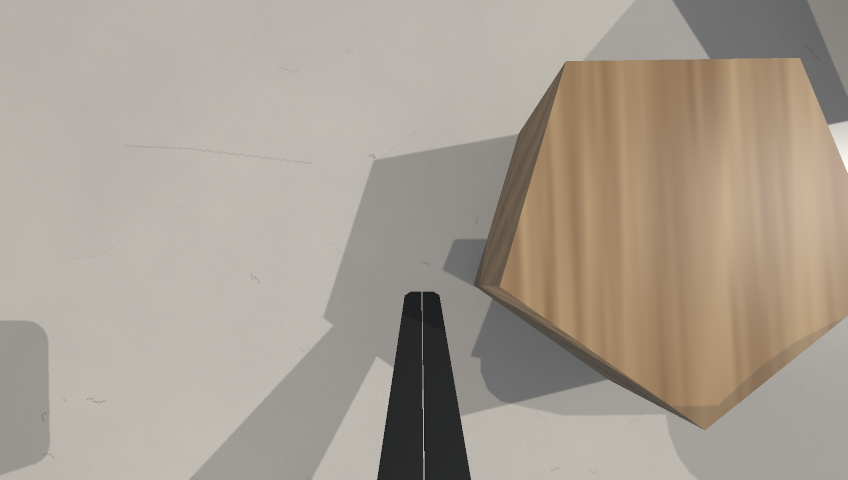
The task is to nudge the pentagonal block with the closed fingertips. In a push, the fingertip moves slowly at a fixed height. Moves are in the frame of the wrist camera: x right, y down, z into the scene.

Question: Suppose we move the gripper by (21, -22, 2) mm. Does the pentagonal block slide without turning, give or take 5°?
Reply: No

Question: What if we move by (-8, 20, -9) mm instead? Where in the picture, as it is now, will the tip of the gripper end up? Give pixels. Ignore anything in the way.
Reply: (382, 395)

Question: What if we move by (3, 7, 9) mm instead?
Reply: (434, 321)

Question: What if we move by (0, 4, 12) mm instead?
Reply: (422, 309)
